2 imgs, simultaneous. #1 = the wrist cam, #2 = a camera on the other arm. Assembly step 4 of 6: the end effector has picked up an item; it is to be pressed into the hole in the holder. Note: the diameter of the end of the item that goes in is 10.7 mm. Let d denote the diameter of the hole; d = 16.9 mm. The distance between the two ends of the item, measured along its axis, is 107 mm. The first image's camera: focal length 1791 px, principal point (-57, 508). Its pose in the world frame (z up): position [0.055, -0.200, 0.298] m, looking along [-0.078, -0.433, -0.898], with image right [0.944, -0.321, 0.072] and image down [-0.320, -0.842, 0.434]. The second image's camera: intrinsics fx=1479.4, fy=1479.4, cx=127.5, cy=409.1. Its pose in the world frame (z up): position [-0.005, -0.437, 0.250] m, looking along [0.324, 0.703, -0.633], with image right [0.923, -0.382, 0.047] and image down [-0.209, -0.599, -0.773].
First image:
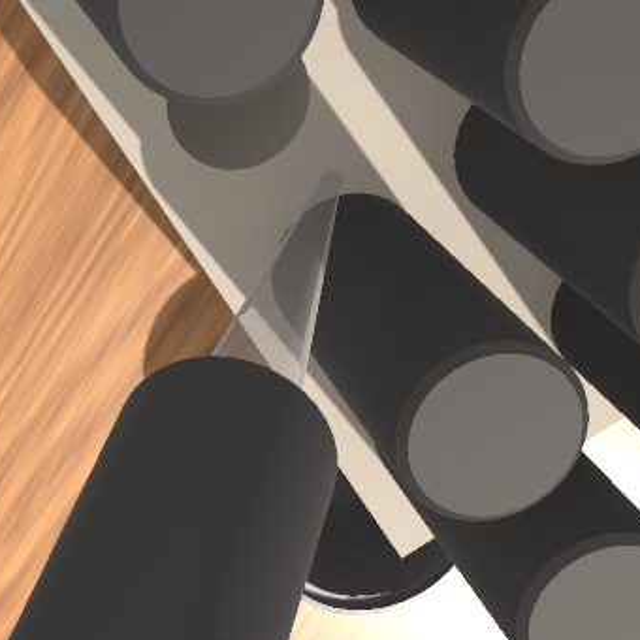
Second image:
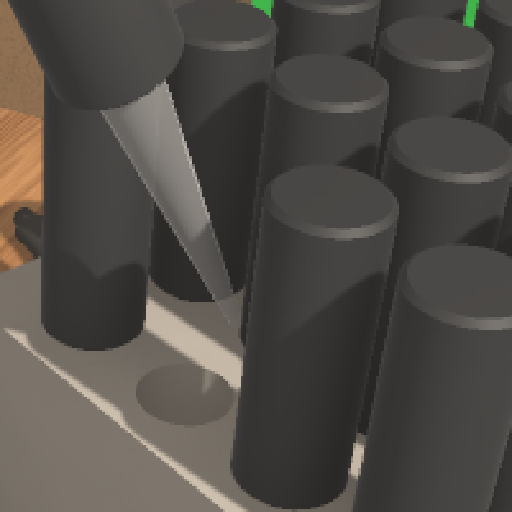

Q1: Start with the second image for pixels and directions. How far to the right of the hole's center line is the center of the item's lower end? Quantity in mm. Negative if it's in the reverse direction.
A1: +7.2
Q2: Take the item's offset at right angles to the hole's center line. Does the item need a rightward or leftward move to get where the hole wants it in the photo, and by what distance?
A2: Leftward, 7.2 mm
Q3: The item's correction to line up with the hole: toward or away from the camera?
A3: Away
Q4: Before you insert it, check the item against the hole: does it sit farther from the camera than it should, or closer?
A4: Closer
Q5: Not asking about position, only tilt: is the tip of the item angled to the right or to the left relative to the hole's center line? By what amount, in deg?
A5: 21° right
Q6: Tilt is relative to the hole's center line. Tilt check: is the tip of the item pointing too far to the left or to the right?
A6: right
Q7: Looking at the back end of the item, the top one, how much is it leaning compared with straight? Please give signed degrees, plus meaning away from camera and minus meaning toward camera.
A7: -15°
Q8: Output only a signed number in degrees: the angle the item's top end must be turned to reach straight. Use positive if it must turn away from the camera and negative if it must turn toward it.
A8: 15
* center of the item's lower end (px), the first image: (332, 179)
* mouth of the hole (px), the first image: (238, 98)
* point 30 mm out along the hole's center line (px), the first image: (303, 166)
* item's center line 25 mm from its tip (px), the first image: (290, 286)
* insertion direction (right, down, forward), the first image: [-0.07, -0.43, 0.90]
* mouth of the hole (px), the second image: (185, 394)
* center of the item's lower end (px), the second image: (235, 321)
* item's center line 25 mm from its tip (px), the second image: (187, 216)
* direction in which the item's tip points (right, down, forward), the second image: [0.34, 0.59, 0.73]
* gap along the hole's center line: 18.6 mm
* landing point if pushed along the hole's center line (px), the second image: (225, 410)
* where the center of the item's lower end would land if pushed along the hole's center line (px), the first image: (289, 136)
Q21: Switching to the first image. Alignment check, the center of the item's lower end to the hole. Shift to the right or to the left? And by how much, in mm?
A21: 6.5 mm left
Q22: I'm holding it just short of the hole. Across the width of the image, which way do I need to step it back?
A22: To the left.
